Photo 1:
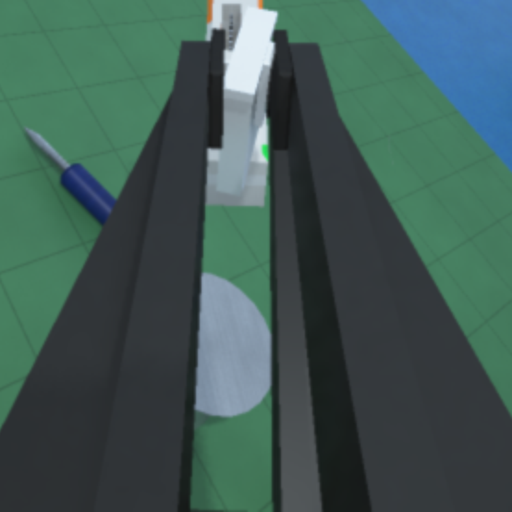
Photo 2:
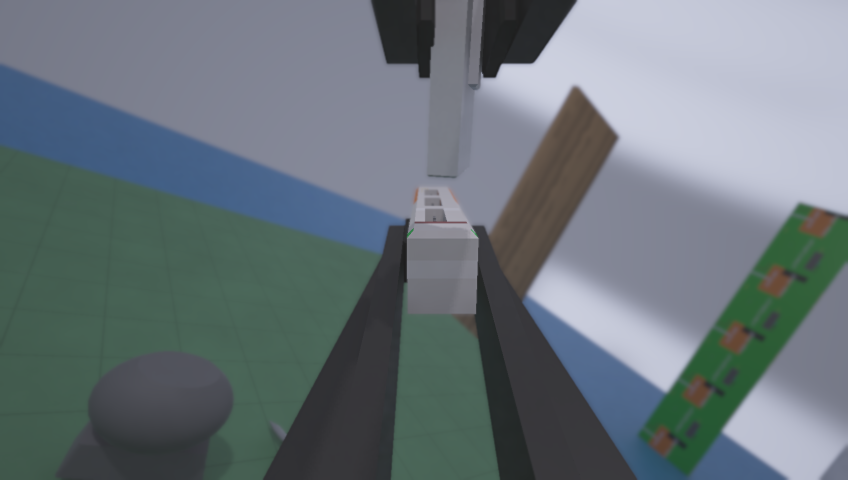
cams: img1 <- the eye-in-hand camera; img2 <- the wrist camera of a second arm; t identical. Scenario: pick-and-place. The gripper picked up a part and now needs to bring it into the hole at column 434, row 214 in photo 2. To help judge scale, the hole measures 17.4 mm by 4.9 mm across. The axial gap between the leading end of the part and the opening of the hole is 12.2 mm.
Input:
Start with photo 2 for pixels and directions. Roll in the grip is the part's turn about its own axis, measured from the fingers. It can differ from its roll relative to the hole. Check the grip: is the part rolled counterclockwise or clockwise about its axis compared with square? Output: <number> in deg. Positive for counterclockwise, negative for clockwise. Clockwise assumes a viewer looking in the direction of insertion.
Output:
-13
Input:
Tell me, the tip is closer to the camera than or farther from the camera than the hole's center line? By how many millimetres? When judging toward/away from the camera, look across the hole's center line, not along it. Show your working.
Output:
Photo 2: tip at (450, 172), hole at (434, 214)
Photo 1: tip at (239, 156), hole at (230, 90)
Let g be the gap along the axis, d the offset away from photo 2's camera, and s the offset to the right in photo 2
s ≈ 3.0 mm
In photo 2 it looks 7.0 mm out along the axis: 0.98 g + 0.18 d = 7.0
In photo 1 it looks -12.2 mm out along the axis: 0.68 g + 0.73 d - 0.03 s = -12.2
Solving: g = 12.3 mm, d = -28.0 mm
=> closer, 28.0 mm
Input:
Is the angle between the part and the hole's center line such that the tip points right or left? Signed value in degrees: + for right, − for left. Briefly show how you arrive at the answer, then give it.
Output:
Tip at (450, 172)
20 mm back along its center line: (457, 37)
If it were straight, that would be at (452, 38)
The difference has a component of 5.0 px right
At about 6.64 px/mm, that's 5.0 / 6.64 = 0.8 mm
Its rear end leans asin(0.8 / 20) = 2° that way, so its tip points left
=> -2
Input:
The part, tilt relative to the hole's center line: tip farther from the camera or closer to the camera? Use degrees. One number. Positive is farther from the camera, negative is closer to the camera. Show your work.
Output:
If it were straight, the part would be seen about 86° from end-on
It's seen about 84° from end-on
Its rear end leans 86 - 84 = 2° closer to the camera, so its tip points farther from the camera
=> 2
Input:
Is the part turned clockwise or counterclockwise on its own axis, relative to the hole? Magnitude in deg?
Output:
clockwise, 13 degrees
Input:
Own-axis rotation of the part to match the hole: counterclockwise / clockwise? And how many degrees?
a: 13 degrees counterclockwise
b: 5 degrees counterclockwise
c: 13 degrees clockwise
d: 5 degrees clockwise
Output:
a
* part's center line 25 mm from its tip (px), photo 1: (249, 64)
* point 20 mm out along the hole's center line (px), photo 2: (435, 129)
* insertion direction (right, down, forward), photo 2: [0.00, 0.97, 0.24]
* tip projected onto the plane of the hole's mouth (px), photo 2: (449, 244)
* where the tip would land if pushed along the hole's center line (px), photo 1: (237, 195)
